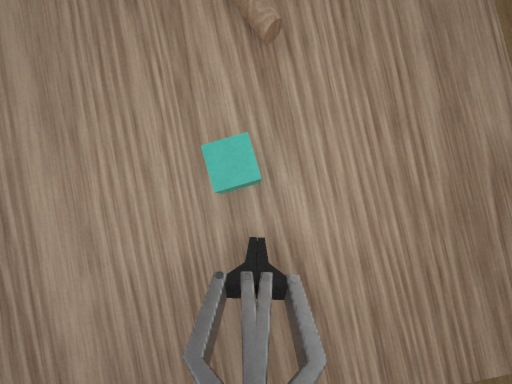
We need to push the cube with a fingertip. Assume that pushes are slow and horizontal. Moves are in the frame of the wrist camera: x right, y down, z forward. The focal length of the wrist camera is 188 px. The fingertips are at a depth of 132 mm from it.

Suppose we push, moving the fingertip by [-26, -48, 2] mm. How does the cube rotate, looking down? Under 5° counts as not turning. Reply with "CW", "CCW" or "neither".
CW

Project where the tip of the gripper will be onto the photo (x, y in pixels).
[220, 176]

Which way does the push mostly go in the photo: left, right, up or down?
up

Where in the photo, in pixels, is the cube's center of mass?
[233, 166]
